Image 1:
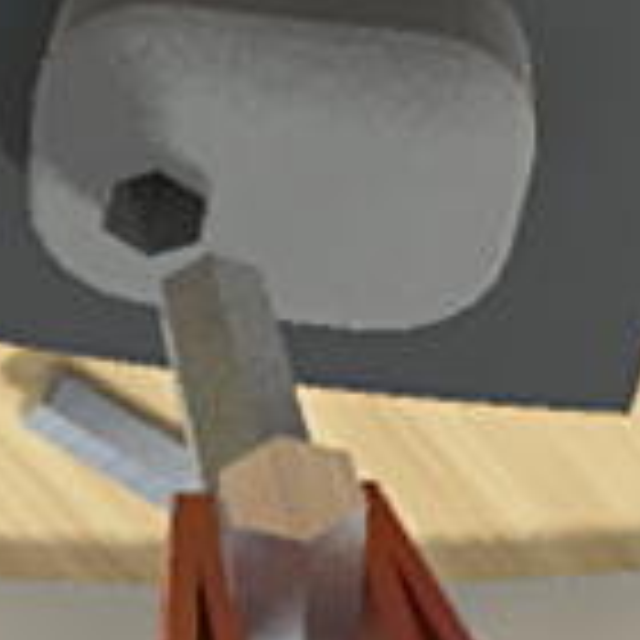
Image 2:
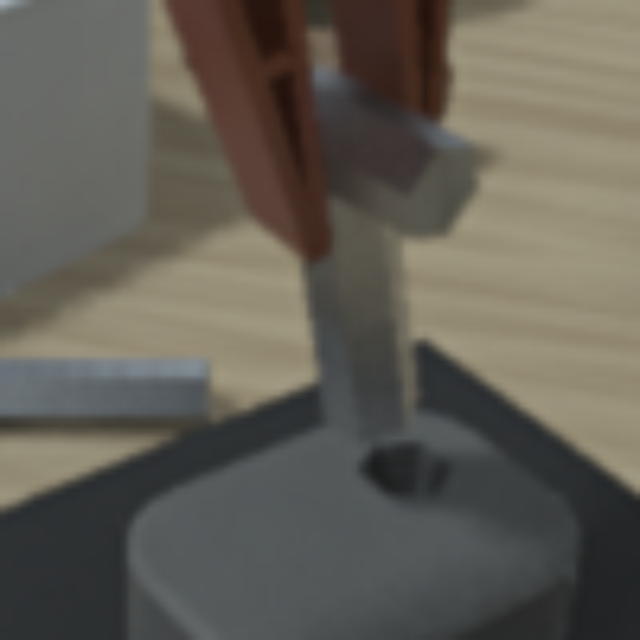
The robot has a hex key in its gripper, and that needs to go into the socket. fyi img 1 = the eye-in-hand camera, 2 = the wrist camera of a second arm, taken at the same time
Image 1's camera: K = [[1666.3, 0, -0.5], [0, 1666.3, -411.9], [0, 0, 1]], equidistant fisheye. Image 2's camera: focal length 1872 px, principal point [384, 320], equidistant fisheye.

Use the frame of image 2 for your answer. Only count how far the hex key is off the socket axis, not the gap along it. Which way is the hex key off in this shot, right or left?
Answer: It's off to the left.
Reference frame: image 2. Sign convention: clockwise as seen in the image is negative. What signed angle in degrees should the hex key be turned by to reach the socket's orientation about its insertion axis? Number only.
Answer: -7.4
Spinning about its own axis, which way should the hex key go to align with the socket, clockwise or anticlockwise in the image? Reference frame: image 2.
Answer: It should go clockwise.
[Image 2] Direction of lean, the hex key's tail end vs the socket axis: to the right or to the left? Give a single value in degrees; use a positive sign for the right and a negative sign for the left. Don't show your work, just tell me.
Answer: -8.4
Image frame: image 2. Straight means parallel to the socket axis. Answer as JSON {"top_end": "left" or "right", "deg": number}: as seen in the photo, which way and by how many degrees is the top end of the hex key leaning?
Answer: {"top_end": "left", "deg": 8.4}
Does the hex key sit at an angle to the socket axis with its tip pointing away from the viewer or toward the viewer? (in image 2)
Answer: away
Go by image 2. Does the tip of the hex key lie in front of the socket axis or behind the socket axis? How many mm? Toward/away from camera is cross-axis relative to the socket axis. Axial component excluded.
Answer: in front, 4.7 mm
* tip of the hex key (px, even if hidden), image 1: [209, 291]
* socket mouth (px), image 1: [153, 214]
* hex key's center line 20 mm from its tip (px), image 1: [250, 454]
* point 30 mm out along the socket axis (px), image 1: [98, 454]
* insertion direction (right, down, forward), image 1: [0.21, -0.29, 0.93]
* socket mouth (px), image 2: [405, 468]
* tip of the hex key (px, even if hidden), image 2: [372, 412]
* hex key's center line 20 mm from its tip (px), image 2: [353, 266]
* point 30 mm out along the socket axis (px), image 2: [431, 221]
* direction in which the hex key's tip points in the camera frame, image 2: [0.08, 0.70, 0.71]
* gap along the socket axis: 10.3 mm
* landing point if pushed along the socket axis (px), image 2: [364, 493]
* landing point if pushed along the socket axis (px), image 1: [222, 217]
